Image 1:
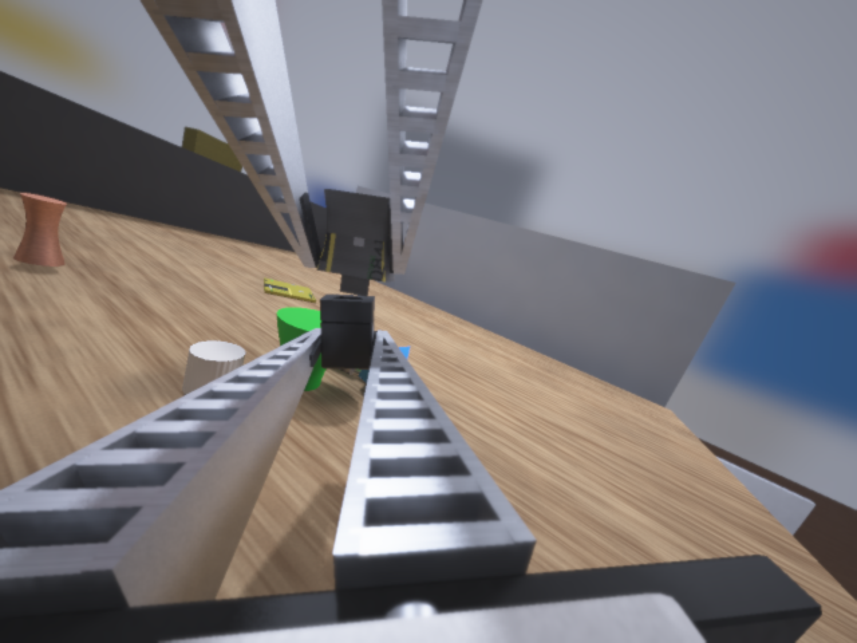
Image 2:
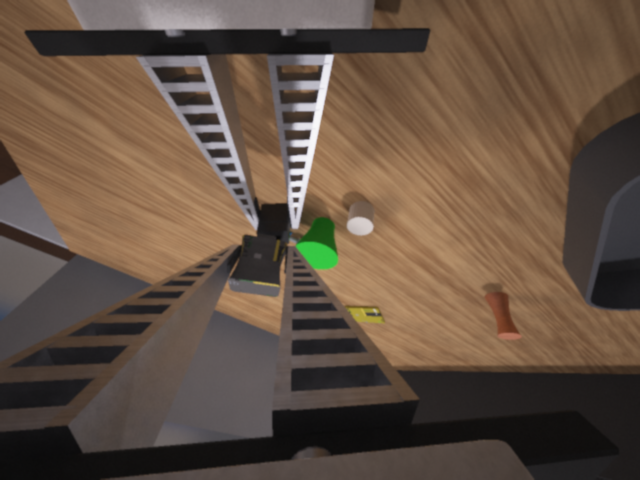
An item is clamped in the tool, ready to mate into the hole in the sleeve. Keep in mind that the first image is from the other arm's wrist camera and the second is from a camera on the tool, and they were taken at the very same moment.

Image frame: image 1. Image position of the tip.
(355, 293)
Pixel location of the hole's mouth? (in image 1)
(348, 297)
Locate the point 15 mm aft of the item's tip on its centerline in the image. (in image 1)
(361, 246)
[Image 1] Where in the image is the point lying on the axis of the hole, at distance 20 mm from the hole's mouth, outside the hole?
(348, 236)
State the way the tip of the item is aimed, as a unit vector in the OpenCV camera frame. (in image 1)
[-0.16, 0.97, 0.18]
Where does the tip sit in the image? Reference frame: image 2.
(267, 237)
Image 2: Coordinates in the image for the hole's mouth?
(273, 238)
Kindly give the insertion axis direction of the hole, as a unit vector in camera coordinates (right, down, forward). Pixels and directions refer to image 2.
[-0.06, -0.76, 0.64]
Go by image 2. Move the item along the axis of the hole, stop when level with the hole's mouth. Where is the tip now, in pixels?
(267, 234)
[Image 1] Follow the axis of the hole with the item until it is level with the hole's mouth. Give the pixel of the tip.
(355, 300)
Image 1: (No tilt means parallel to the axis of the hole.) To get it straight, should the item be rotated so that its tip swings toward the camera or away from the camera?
Away from the camera
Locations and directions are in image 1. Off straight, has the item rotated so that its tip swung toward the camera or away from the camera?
Toward the camera
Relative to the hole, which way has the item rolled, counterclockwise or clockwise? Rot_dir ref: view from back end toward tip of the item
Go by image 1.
clockwise
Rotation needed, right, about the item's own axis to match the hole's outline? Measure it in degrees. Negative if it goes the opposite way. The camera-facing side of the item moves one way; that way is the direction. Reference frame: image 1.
14
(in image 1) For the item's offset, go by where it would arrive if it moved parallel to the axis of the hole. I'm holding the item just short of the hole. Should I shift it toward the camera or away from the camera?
I should shift it away from the camera.
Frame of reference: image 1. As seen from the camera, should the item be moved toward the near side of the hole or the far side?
far
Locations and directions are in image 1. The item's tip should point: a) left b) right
b
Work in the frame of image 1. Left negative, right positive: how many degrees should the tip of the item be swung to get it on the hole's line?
6°
